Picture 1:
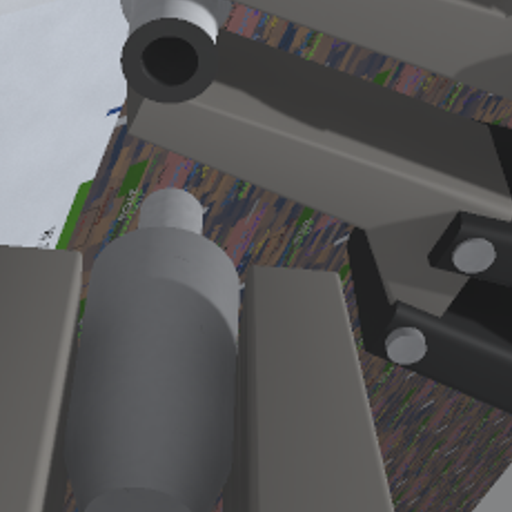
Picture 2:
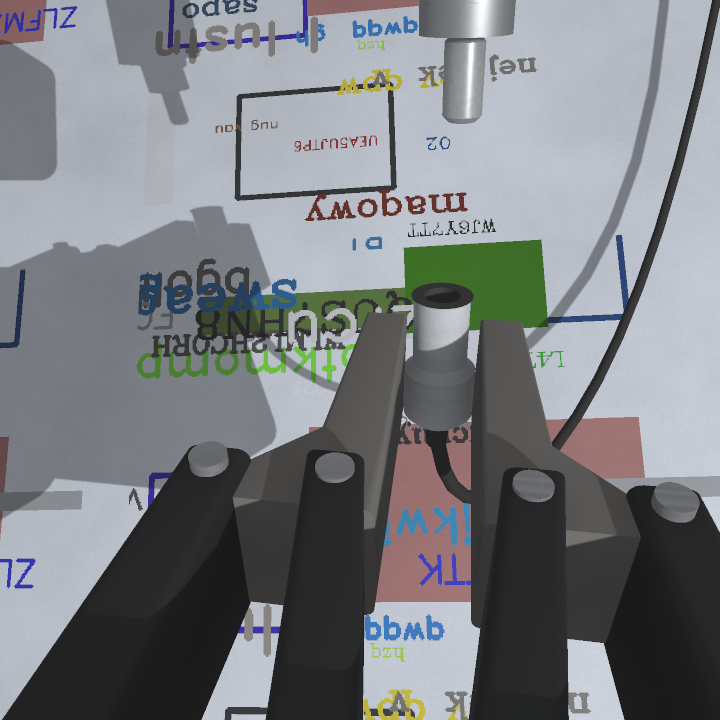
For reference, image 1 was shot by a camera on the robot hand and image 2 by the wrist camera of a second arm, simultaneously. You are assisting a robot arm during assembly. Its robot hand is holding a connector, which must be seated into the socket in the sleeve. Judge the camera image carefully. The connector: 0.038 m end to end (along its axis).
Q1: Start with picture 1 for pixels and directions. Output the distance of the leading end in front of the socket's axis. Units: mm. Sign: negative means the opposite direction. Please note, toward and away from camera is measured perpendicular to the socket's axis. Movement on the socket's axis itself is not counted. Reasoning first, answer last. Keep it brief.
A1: Picture 1: leading end at (171, 208), socket at (169, 61)
Picture 2: leading end at (461, 121), socket at (442, 295)
Let g be the gap along the axis, d the offset away from picture 1's camera, and s the offset to the right in picture 1
s ≈ 1.5 mm
In picture 1 it looks 12.7 mm out along the axis: 0.51 g + 0.86 d - 0.01 s = 12.7
In picture 2 it looks 24.4 mm out along the axis: 0.91 g - 0.13 d - 0.4 s = 24.4
Solving: g = 27.3 mm, d = -1.4 mm
Answer: 1.4
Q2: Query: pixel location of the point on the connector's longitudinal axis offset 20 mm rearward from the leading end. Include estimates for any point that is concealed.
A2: (156, 358)
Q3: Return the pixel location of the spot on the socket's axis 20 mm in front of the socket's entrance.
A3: (158, 171)
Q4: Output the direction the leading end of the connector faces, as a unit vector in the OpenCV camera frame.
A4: [0.16, -0.64, 0.75]
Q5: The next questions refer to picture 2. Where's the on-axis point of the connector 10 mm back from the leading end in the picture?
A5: (465, 42)
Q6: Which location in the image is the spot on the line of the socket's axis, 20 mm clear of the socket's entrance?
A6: (447, 171)
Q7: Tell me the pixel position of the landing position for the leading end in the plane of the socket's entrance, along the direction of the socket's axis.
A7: (452, 298)
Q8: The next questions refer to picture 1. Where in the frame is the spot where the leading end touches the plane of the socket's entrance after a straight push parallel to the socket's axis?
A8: (185, 51)
